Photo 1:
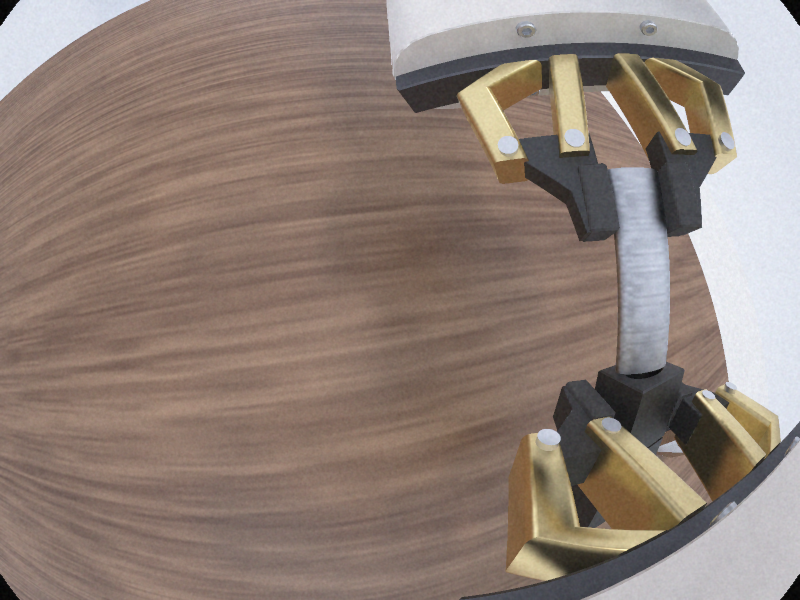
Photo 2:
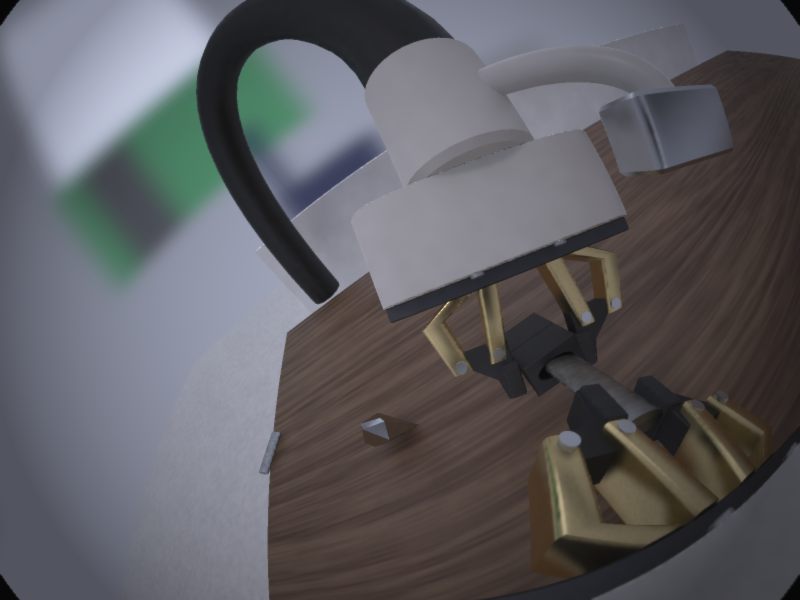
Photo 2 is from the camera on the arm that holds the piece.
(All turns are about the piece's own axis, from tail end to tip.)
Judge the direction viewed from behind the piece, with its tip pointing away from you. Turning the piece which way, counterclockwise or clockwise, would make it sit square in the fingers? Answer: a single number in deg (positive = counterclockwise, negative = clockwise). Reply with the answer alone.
-9
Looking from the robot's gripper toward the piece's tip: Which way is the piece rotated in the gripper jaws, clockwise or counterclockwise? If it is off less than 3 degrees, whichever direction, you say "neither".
Counterclockwise
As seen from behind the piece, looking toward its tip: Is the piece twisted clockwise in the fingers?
No
